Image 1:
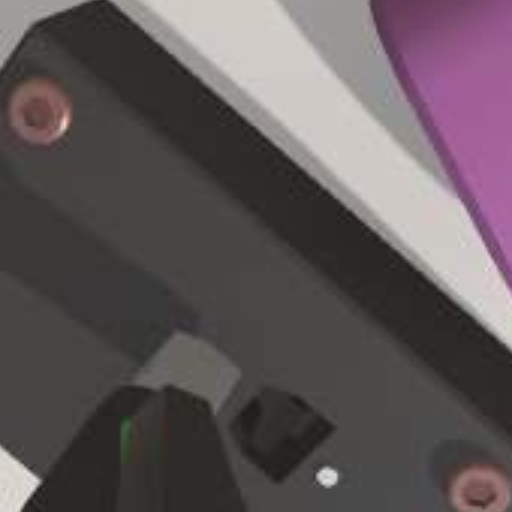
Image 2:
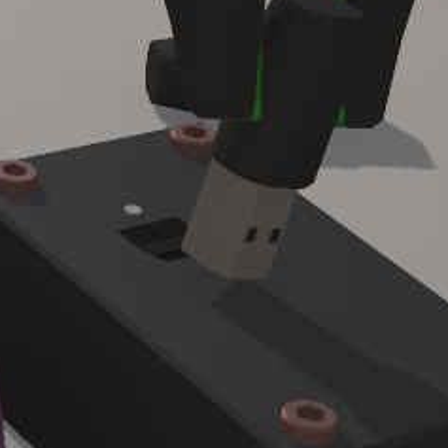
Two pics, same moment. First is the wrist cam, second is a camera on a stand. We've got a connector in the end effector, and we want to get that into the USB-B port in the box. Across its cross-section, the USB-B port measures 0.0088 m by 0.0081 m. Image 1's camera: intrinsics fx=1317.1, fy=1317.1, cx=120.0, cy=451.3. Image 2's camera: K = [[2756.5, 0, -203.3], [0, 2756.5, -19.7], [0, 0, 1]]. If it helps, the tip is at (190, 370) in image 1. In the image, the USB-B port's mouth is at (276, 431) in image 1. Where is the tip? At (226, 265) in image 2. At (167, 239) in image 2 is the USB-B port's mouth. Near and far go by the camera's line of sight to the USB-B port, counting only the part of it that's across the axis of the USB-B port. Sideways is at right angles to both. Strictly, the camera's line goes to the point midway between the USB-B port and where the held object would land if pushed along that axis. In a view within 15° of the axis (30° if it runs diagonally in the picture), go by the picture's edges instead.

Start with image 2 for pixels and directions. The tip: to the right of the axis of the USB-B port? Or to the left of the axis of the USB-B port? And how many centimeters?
0.7 cm right
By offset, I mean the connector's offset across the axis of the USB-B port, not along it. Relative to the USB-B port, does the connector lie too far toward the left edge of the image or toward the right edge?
It lies too far toward the right edge.
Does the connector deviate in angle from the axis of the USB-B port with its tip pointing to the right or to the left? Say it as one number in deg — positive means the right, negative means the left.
-10
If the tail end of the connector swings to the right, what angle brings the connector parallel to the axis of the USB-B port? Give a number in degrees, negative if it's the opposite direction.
-10
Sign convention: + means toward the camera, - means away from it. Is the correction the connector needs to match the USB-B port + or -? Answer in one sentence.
The correction is -.
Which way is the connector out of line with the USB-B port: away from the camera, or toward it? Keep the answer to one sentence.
It is out of line toward the camera.
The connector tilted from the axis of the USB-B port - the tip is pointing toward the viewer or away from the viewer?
toward
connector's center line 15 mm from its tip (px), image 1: (133, 456)
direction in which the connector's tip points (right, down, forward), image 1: [0.38, -0.56, 0.74]
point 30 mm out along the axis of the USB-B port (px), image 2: (204, 4)
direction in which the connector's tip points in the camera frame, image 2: [-0.27, 0.92, 0.28]
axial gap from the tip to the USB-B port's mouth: 0.2 cm
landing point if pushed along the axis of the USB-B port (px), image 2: (223, 285)
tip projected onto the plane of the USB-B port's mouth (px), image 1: (196, 361)
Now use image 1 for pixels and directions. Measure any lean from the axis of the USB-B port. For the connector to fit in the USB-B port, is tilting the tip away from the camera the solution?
Yes
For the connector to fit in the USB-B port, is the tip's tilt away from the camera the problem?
No
